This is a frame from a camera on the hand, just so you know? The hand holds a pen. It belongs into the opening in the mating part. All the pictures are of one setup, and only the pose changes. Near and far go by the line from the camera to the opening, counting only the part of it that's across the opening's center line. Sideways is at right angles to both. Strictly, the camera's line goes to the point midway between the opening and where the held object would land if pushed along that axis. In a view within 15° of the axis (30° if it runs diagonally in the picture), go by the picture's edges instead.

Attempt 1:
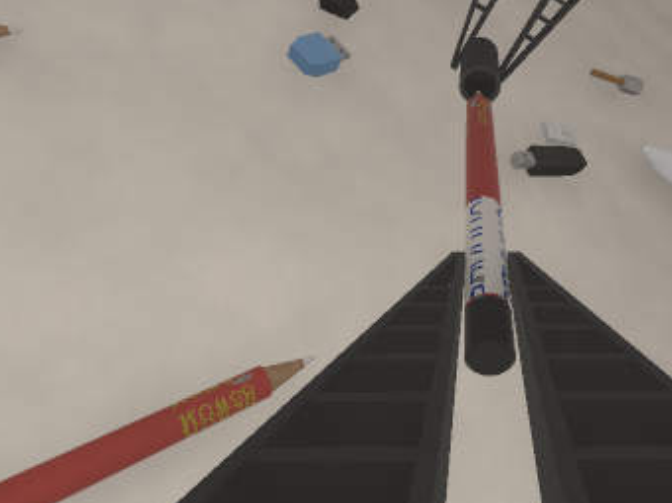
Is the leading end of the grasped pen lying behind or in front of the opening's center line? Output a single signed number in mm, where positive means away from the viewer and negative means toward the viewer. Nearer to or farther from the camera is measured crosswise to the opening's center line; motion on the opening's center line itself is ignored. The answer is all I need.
-1.4

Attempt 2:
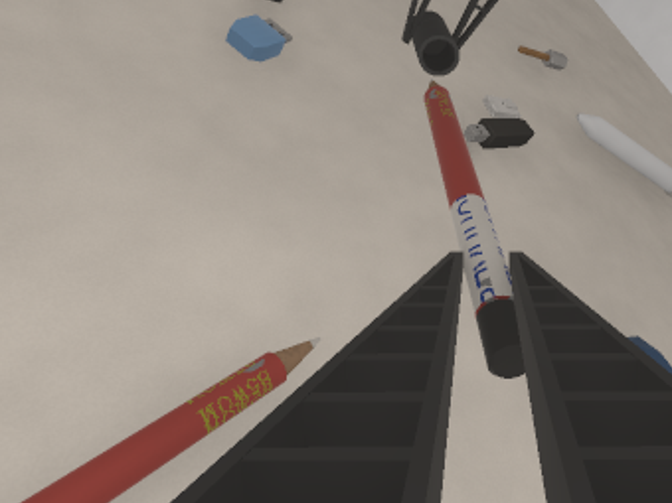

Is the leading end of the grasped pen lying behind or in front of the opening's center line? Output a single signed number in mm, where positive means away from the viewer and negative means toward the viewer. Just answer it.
+1.6

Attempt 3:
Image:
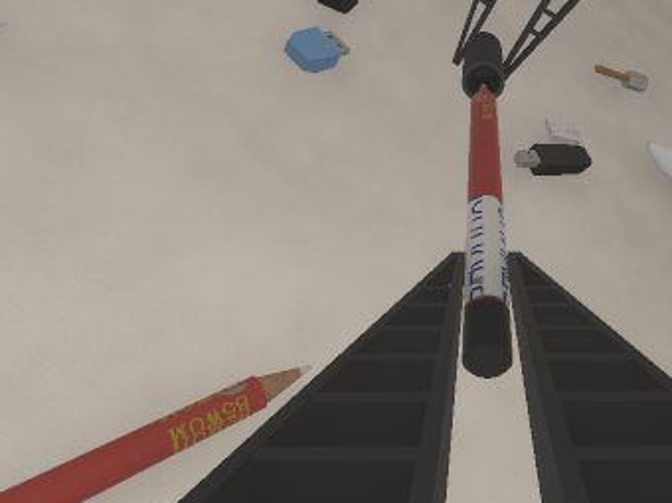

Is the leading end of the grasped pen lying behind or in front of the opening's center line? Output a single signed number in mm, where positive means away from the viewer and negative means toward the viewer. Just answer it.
0.0

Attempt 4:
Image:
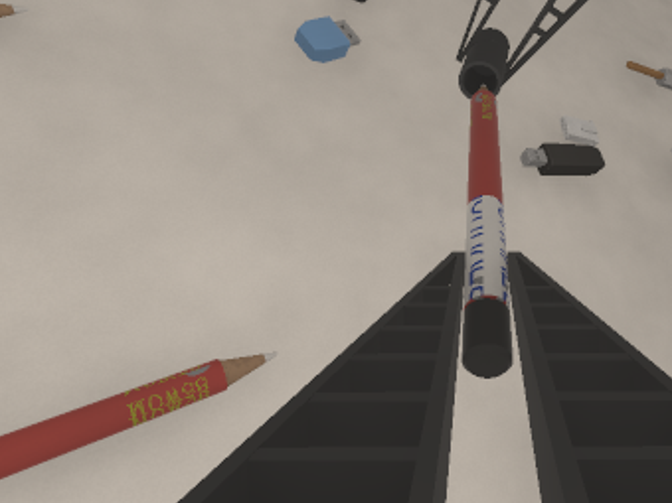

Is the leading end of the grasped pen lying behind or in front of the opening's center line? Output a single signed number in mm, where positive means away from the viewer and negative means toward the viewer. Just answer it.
+0.7

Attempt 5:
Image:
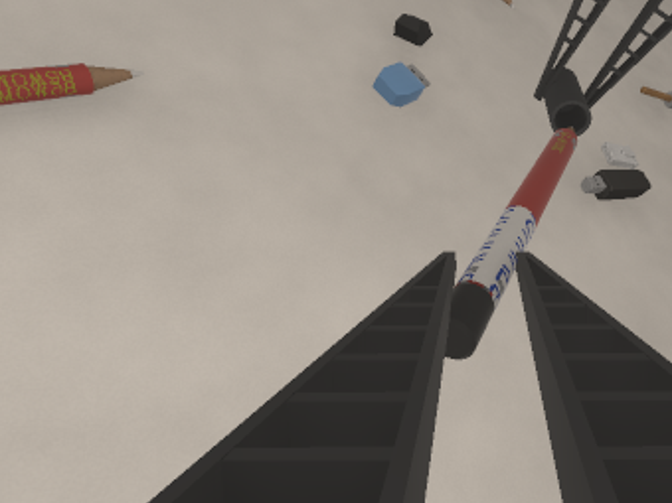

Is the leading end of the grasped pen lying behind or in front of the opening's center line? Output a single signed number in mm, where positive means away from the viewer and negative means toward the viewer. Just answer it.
-2.0
